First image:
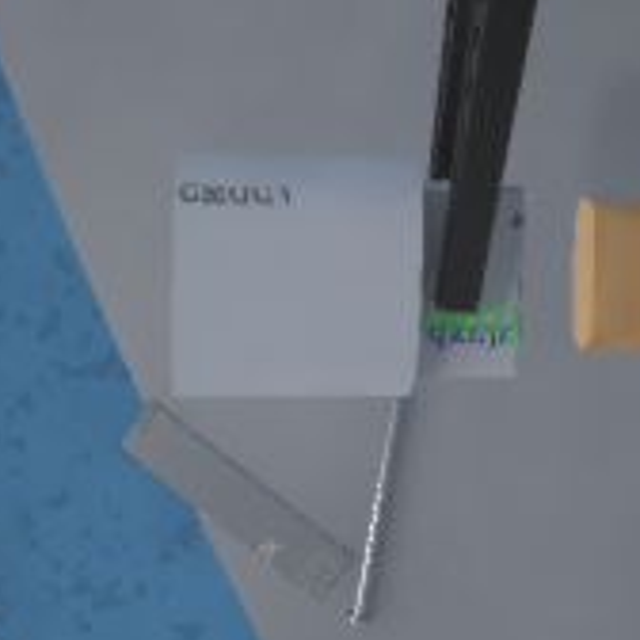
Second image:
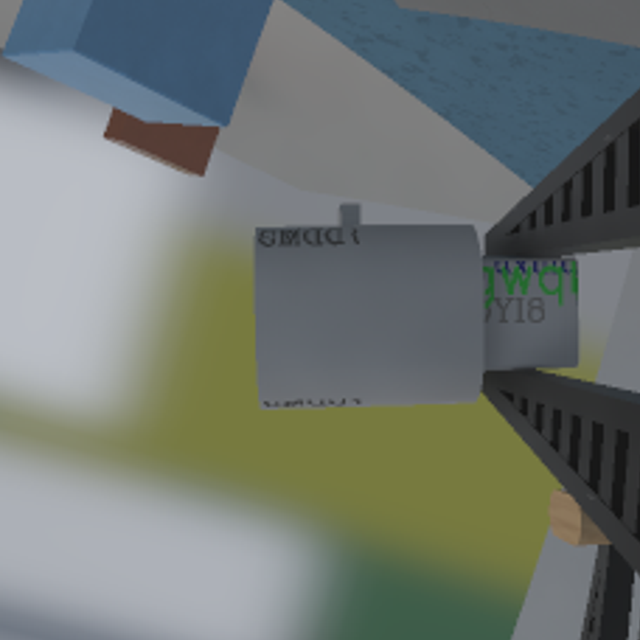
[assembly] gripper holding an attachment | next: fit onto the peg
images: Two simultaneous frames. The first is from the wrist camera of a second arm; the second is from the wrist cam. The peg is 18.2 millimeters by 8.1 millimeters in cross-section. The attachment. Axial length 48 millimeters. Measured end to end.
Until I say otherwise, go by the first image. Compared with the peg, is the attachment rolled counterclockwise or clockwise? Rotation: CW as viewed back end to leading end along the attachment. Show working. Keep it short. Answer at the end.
Across its leading end, its midline runs from [502, 367] to [512, 185]
Matched to the peg, that would run from [505, 369] to [509, 185]
So it's rolled about 6° clockwise
=> clockwise

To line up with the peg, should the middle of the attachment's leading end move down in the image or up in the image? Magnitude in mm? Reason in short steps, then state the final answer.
Leading end at [507, 277], peg at [583, 272]
Gap along the axis ≈ 1.1 mm
Pushed straight on, it lands at [514, 277]
Its miss has a component of 6.3 px down in the image
Scale that way ≈ 7.49 px/mm
Offset = 6.3 / 7.49 = 0.8 mm
=> 0.8 mm up

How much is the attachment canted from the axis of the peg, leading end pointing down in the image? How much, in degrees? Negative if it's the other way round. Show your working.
Leading end at [507, 277]
30 mm back along its center line: [303, 273]
If it were straight, that would be at [303, 273]
The difference has a component of 0.3 px down in the image
At about 7.03 px/mm, that's 0.3 / 7.03 = 0.0 mm
Its back end leans asin(0.0 / 30) = 0° that way
=> 0

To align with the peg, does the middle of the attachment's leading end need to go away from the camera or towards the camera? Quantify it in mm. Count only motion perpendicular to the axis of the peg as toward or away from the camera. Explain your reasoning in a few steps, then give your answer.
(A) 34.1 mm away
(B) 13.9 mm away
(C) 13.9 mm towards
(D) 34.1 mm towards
The first image: leading end at [507, 277], peg at [583, 272]
The second image: leading end at [554, 311], peg at [564, 516]
Let g be the gap along the axis, d the offset away from the first image's camera, and s the offset downward in the first image
s ≈ 0.8 mm
In the first image it looks 11.1 mm out along the axis: 0.96 g + 0.29 d = 11.1
In the second image it looks -33.9 mm across the axis (down is positive): -0.99 d - 0.14 s = -33.9
Solving: g = 1.3 mm, d = 34.1 mm
=> D

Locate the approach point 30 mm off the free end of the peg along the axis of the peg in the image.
[331, 267]

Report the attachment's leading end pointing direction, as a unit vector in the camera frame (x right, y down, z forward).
[0.96, 0.01, 0.29]

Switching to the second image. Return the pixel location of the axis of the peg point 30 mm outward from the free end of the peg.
[384, 523]

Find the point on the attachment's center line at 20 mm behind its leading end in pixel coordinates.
[435, 313]

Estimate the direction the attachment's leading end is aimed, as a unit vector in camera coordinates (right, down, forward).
[0.99, -0.03, 0.10]

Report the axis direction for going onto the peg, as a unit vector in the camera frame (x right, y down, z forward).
[1.00, -0.01, 0.10]

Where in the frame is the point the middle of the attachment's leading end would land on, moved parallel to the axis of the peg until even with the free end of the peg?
[560, 311]

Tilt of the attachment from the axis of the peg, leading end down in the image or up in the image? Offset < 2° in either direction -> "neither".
neither

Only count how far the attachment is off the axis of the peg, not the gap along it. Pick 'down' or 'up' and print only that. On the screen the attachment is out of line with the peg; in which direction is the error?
up
